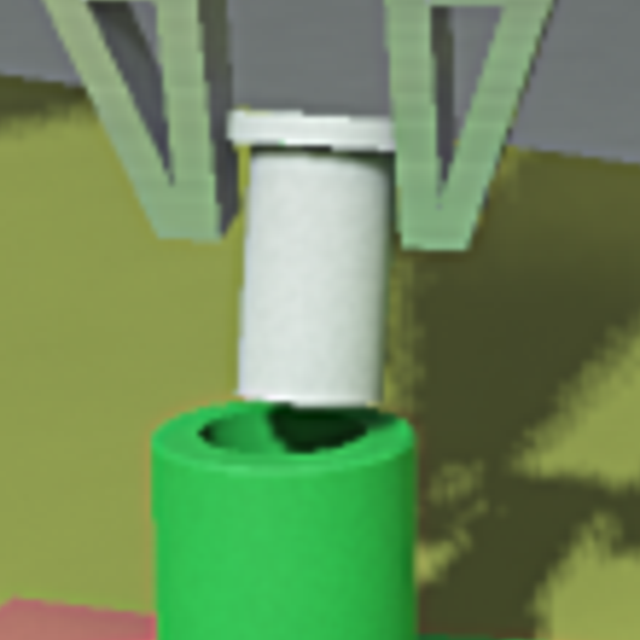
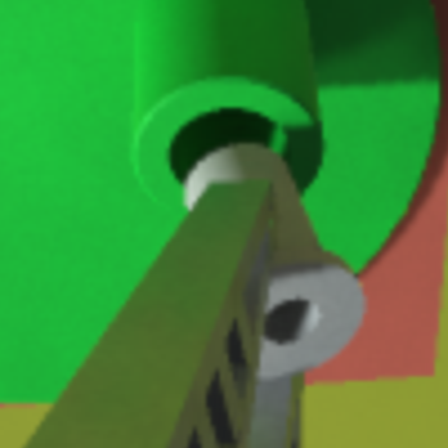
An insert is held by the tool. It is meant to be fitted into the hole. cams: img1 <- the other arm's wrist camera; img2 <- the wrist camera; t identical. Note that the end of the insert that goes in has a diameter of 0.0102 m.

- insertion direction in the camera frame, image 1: [0.01, 0.96, 0.27]
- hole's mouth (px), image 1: (282, 431)
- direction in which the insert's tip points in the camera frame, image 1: [-0.06, 0.99, 0.08]
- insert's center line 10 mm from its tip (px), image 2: (263, 252)
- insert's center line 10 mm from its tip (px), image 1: (318, 254)
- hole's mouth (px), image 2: (229, 155)
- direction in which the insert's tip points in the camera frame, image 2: [-0.38, -0.55, 0.74]
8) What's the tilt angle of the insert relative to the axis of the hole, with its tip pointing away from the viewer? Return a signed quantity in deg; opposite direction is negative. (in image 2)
0
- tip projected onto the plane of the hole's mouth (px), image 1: (310, 431)
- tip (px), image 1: (309, 398)
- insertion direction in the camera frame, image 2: [-0.19, -0.57, 0.80]
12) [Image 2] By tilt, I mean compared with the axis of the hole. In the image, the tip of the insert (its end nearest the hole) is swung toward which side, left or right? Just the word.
left
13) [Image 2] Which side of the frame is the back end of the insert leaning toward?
Right
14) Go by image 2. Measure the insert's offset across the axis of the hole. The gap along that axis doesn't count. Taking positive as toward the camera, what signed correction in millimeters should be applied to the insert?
+1.9 mm
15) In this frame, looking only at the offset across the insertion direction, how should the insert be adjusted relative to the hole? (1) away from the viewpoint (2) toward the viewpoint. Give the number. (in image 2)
2
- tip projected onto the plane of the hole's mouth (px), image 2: (236, 169)
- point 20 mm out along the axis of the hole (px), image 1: (276, 148)
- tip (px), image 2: (237, 185)
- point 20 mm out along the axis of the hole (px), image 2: (237, 298)
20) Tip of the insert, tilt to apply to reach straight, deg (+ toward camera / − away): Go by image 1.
-11°
